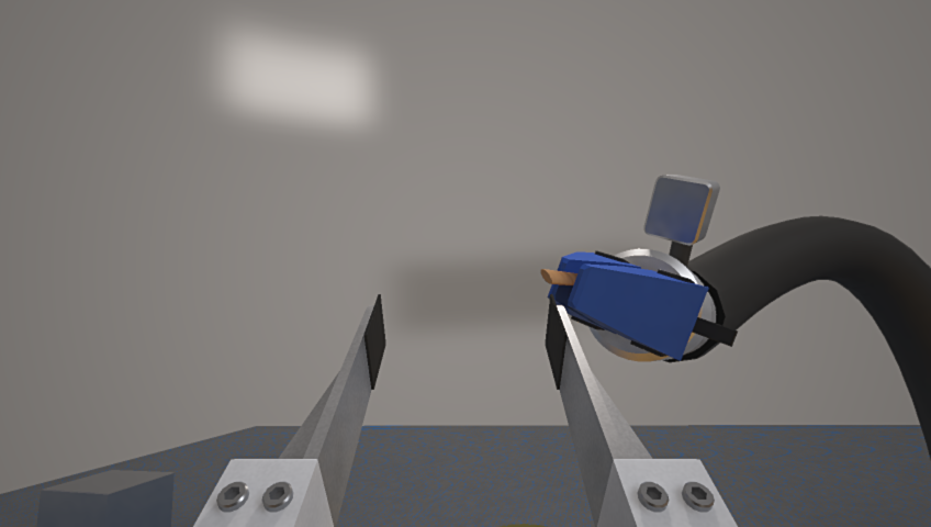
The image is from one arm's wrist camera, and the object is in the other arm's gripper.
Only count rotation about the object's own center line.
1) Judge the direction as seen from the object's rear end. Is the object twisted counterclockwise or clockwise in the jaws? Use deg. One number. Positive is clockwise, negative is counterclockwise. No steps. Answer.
-32
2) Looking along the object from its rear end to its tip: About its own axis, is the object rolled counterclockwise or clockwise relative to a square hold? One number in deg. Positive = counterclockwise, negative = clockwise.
+32
